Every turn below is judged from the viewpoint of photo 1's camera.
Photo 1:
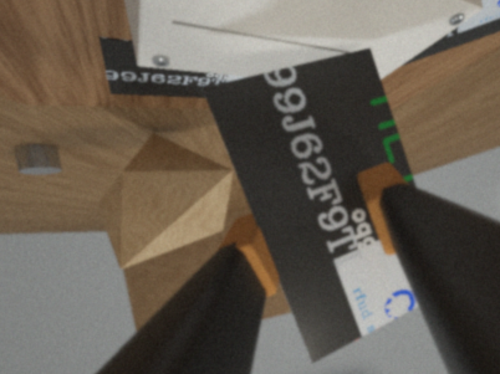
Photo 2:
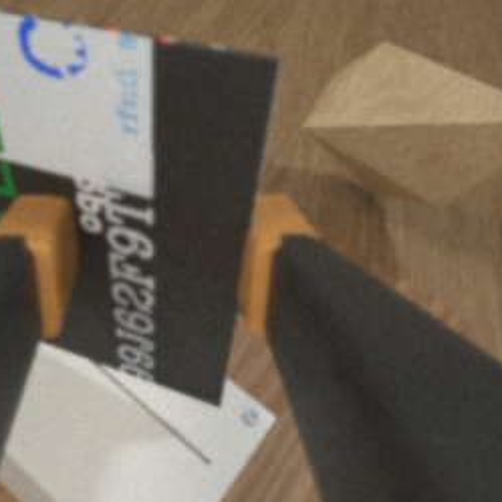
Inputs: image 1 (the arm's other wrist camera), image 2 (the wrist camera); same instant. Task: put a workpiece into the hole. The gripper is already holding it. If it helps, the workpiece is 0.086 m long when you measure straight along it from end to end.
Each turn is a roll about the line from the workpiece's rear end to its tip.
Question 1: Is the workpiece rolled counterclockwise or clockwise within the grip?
Clockwise
